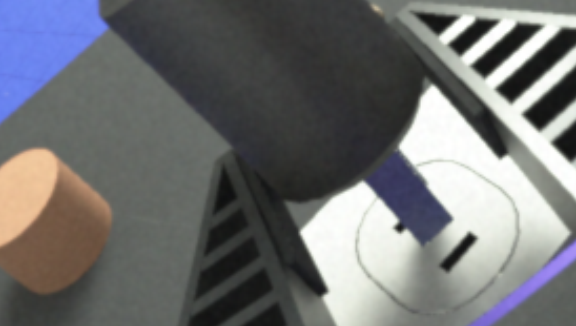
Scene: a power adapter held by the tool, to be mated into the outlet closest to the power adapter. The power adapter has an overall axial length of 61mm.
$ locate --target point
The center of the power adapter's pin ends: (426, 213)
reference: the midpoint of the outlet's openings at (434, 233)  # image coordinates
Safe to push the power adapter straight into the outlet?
No. Tilt the power adapter's upper end 5° to the right and 17° nearer to the camera, pivoting on its tip. Turn it 14° anticlockwise, as seen from its upper end. Move the power adapter 0.7 mm to the left and 1.0 mm further from the camera. Then guide it straight in.
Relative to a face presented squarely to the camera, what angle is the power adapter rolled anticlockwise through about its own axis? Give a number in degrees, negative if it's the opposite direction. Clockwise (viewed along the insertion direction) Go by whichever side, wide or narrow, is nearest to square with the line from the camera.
-4
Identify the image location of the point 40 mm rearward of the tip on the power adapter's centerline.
(262, 34)
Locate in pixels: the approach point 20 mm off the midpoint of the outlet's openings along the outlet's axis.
(385, 164)
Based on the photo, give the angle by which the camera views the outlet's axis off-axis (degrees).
38°
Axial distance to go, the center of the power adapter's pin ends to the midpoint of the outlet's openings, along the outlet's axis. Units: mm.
6.6 mm
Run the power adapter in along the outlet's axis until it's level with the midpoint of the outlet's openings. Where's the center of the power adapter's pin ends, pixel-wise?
(440, 234)
